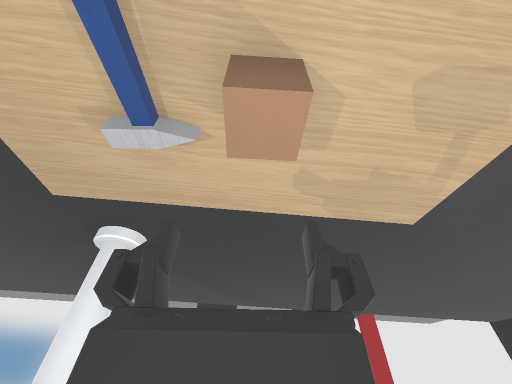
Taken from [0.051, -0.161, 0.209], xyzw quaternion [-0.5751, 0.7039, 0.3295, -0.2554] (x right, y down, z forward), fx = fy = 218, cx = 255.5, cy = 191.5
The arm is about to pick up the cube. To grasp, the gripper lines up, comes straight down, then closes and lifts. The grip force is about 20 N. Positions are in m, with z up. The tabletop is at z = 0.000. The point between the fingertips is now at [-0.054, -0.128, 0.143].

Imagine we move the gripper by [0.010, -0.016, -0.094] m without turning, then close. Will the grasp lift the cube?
Yes

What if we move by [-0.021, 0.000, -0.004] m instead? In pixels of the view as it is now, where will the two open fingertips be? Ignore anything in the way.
[193, 238] and [304, 240]

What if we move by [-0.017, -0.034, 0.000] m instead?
[241, 236] and [362, 238]
